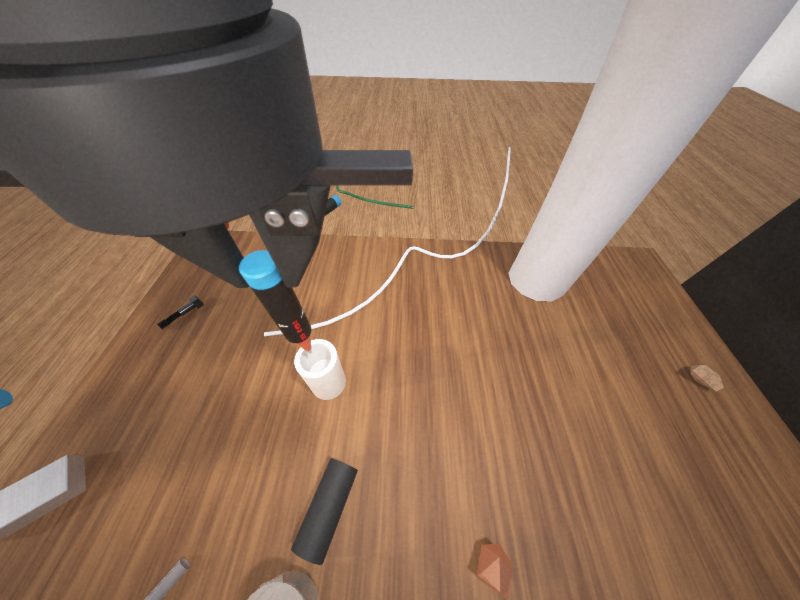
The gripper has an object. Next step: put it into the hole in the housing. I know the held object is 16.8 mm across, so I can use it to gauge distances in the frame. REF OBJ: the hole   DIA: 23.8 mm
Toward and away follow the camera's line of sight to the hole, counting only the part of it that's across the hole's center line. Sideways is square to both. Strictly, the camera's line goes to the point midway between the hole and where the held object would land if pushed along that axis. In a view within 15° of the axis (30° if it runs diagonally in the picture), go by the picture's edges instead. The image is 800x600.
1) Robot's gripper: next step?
It's lined up and straight, so push it straight in.
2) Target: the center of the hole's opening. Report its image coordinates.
[315, 357]
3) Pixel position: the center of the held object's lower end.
[310, 352]
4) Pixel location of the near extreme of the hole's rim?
[322, 370]
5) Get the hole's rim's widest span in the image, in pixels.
33 px
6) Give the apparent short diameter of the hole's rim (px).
28 px
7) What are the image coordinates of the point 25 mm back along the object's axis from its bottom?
[301, 337]
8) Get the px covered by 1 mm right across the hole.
1.4
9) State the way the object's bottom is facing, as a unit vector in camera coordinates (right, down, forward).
[-0.01, 0.57, 0.82]
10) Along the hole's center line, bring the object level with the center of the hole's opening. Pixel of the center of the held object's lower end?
[313, 357]
